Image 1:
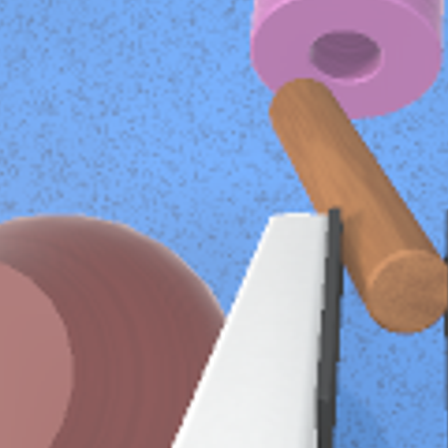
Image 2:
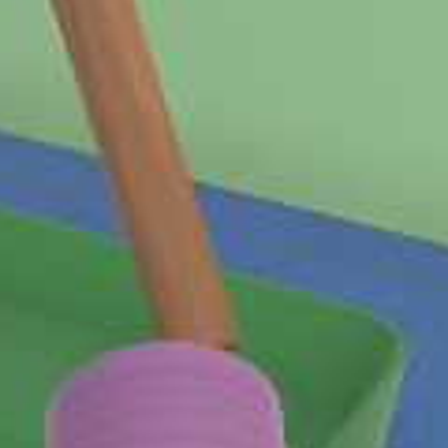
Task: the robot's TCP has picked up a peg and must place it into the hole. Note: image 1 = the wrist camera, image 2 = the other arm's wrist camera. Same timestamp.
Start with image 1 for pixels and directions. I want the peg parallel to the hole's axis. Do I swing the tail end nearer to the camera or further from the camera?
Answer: Further
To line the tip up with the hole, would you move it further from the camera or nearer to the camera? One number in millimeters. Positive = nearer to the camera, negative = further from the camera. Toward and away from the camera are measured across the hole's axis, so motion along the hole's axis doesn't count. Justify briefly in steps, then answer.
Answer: Image 1: tip at (302, 109), hole at (345, 58)
Image 2: tip at (205, 357), hole at (163, 418)
Let g be the gap along the axis, d the offset away from image 1's camera, and s the offset to the right in image 1
s ≈ -4.7 mm
In image 1 it looks 6.5 mm out along the axis: 0.74 g + 0.68 d + 0.01 s = 6.5
In image 2 it looks 5.9 mm out along the axis: 0.77 g - 0.64 d - 0.04 s = 5.9
Solving: g = 8.1 mm, d = 0.8 mm
Final answer: 0.8
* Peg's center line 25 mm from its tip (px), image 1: (343, 179)
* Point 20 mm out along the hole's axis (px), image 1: (337, 188)
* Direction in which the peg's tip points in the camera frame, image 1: [-0.23, -0.37, 0.90]
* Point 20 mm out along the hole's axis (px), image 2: (153, 274)
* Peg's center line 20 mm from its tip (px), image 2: (147, 173)
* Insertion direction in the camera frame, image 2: [0.05, 0.83, -0.55]
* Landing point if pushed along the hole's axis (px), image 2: (210, 418)
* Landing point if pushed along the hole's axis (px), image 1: (306, 59)
